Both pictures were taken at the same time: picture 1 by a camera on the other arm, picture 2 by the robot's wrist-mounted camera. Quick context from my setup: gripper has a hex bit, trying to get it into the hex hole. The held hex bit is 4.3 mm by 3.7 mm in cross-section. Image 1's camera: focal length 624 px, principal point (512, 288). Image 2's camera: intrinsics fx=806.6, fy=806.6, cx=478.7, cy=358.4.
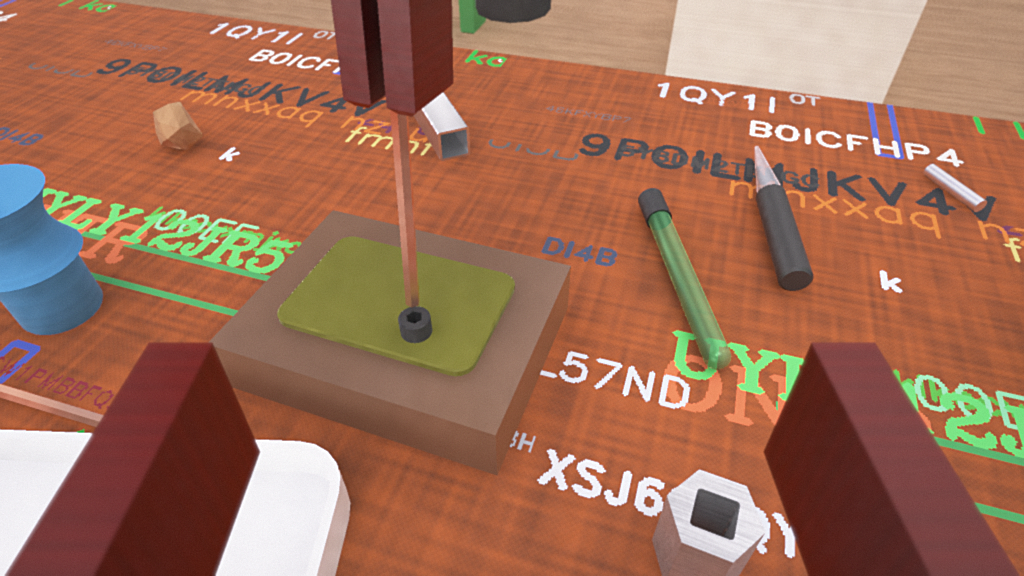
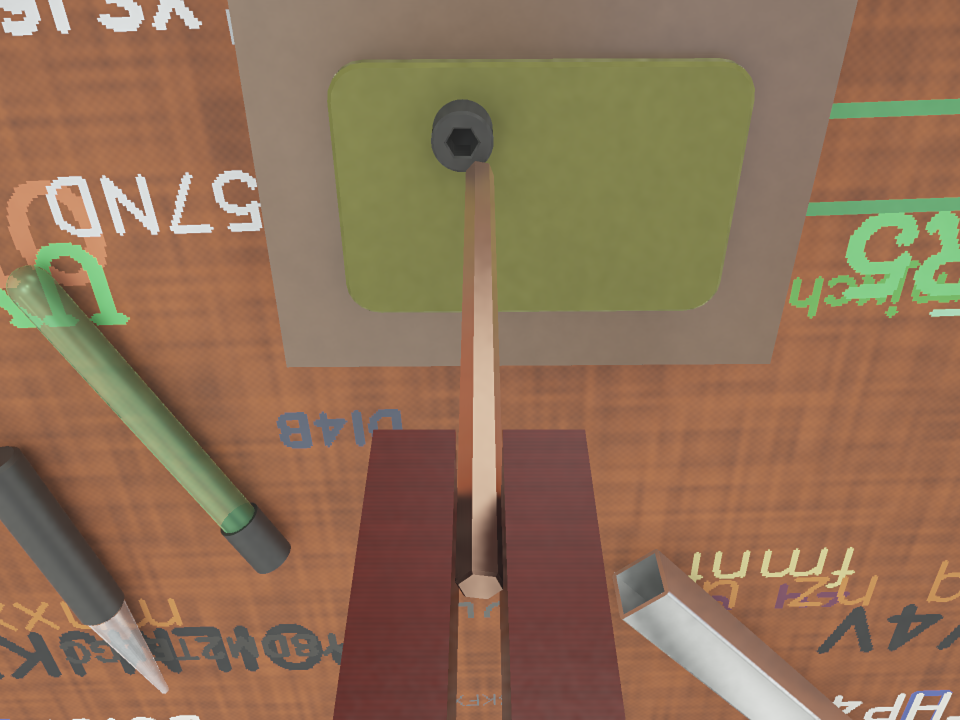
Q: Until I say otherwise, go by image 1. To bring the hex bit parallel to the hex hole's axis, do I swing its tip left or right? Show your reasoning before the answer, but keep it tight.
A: Tip at (412, 303)
50 mm back along its center line: (401, 145)
If it were straight, that would be at (387, 155)
The difference has a component of 15.4 px right
At about 4.2 px/mm, that's 15.4 / 4.2 = 3.7 mm
Its tail end leans asin(3.7 / 50) = 4° that way, so its tip points left
Answer: right
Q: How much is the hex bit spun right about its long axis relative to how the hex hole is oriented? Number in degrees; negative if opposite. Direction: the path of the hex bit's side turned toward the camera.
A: -11
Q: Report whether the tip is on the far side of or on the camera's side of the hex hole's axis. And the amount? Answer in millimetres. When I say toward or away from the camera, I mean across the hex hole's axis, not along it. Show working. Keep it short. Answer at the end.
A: Image 1: tip at (412, 303), hex hole at (414, 316)
Image 2: tip at (479, 172), hex hole at (462, 143)
Let g be the gap along the axis, d the offset away from image 1's camera, and s the offset to the right in image 1
s ≈ 0.3 mm
In image 1 it looks 3.9 mm out along the axis: 0.7 g + 0.72 d = 3.9
In image 2 it looks 2.7 mm across the axis (right is positive): 0.58 d - 0.82 s = 2.7
Solving: g = 0.3 mm, d = 5.1 mm
Answer: far side, 5.1 mm
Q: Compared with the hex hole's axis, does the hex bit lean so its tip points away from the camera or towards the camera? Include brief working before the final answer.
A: If it were straight, the hex bit would be seen about 45° from end-on
It's seen about 51° from end-on
Its tail end leans 51 - 45 = 6° away from the camera, so its tip points towards the camera
Answer: towards
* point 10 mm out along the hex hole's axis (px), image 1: (409, 292)
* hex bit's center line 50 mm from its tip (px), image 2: (480, 399)
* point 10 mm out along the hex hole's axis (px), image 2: (461, 167)
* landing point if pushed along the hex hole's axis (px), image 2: (479, 171)
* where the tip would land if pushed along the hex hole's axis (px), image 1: (413, 304)
